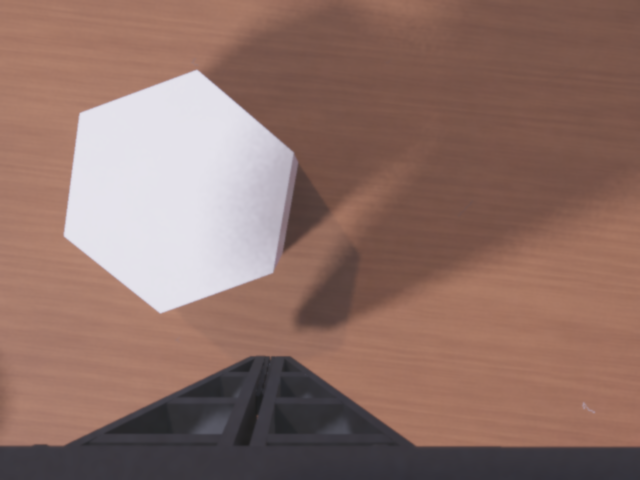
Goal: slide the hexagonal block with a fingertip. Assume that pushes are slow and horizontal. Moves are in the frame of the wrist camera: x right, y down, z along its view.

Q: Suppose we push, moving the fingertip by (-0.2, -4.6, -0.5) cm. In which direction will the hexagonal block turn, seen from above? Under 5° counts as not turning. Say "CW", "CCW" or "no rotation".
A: CCW

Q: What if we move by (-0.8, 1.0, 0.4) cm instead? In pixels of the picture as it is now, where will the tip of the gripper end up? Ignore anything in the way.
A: (241, 401)

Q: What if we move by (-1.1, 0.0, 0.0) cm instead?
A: (223, 364)
